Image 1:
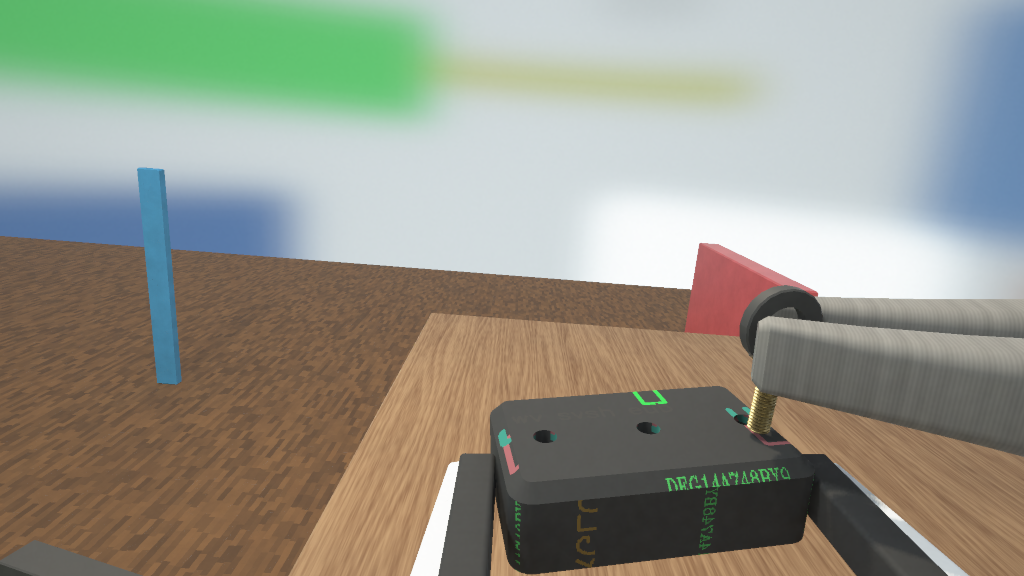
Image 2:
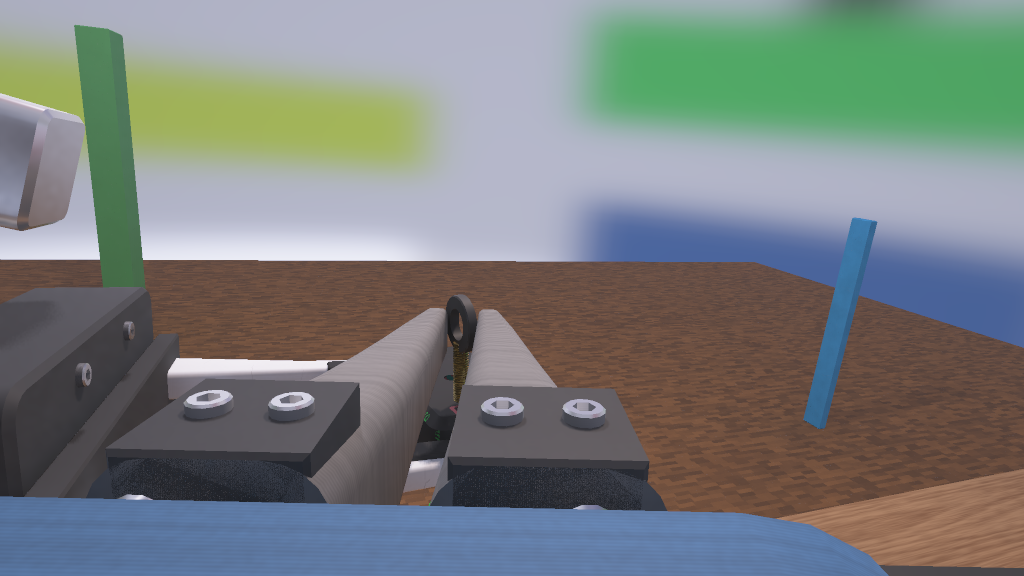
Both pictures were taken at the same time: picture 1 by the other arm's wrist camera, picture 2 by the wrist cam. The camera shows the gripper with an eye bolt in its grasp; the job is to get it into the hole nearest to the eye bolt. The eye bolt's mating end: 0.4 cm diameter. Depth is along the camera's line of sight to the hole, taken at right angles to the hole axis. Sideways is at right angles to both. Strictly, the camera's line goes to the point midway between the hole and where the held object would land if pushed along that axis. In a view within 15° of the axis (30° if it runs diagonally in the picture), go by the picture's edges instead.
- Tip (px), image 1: (758, 428)
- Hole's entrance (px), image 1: (746, 420)
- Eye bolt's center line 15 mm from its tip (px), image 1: (774, 354)
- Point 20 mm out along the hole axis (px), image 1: (759, 324)
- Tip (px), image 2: (460, 399)
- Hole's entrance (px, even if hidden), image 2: (482, 403)
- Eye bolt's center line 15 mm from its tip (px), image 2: (460, 344)
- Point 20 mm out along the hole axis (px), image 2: (484, 328)
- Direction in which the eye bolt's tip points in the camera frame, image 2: [-0.02, 0.96, 0.27]
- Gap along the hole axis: 1.5 mm
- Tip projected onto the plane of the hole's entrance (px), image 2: (460, 405)
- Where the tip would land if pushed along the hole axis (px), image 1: (757, 436)
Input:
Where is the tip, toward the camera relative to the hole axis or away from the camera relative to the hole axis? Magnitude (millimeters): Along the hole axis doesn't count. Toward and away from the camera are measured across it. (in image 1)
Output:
5.3 mm toward
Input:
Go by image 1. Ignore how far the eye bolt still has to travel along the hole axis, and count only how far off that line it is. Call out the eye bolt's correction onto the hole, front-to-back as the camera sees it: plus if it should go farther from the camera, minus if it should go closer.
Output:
+5.3 mm
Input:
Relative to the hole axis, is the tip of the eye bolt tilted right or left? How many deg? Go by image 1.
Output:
3.7 degrees left
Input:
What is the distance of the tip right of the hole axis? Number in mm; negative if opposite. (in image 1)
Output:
2.3
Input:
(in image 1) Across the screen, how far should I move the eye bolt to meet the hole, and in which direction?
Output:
2.3 mm to the left
